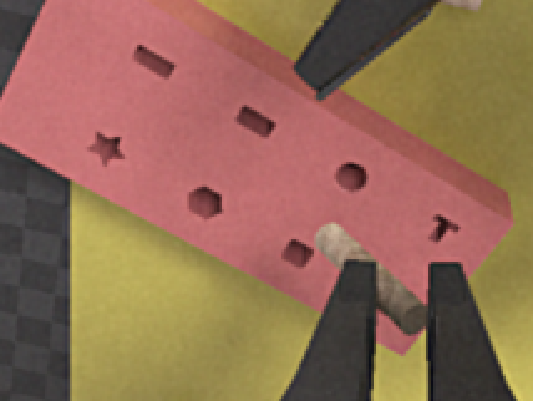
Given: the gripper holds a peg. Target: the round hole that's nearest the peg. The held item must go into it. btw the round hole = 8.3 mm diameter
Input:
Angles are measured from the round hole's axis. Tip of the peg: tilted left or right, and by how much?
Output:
Left by 32°
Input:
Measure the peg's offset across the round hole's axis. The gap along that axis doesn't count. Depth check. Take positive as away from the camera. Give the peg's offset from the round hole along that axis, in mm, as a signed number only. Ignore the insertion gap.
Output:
-2
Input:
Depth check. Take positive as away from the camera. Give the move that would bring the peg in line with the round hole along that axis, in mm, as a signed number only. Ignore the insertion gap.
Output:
+2
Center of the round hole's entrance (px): (351, 178)
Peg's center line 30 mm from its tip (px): (398, 303)
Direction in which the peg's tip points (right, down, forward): [-0.53, -0.42, 0.74]
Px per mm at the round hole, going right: 3.8
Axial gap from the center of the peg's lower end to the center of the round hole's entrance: 34 mm
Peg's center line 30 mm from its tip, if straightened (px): (315, 314)
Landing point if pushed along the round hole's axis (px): (340, 170)
